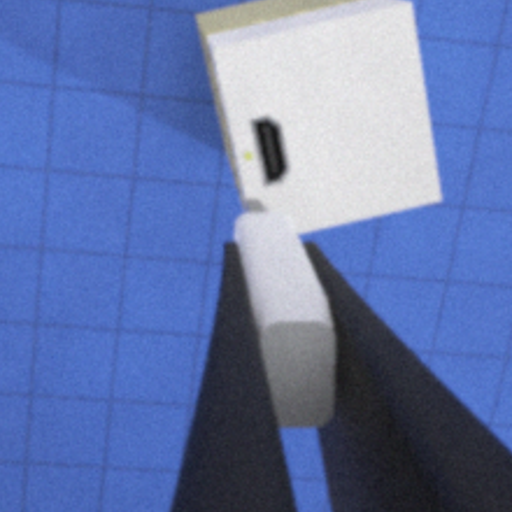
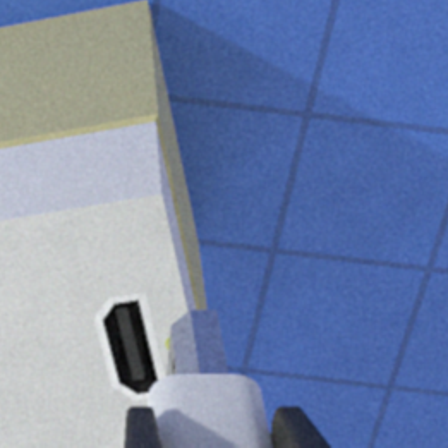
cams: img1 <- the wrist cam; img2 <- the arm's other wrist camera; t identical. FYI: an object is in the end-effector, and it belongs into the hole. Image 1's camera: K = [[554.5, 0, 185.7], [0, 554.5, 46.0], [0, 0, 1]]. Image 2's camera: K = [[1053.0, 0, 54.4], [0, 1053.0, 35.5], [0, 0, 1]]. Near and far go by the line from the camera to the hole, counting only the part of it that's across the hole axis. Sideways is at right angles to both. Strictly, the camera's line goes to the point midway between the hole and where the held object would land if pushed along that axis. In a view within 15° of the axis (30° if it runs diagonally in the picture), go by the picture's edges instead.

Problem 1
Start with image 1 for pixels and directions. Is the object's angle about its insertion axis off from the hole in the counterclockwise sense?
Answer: No.
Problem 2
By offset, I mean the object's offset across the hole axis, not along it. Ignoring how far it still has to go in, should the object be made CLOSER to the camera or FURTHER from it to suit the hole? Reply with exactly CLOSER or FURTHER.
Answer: CLOSER
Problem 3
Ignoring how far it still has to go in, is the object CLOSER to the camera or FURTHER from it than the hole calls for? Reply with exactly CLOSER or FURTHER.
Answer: FURTHER
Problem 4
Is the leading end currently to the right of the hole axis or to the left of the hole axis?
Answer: left
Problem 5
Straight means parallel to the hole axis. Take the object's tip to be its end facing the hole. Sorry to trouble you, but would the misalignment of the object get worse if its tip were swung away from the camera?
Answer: Yes
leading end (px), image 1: (256, 232)
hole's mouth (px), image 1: (271, 150)
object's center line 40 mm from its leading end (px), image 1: (296, 370)
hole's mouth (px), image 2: (130, 349)
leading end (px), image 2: (189, 358)
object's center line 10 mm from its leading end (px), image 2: (201, 438)
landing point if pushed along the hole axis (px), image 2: (180, 272)
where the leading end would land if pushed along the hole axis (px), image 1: (245, 200)
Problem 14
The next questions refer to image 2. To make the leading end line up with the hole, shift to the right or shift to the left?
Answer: left
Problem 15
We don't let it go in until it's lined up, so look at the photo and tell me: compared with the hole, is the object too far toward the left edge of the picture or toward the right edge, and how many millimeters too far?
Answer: Toward the right edge, 6.5 mm
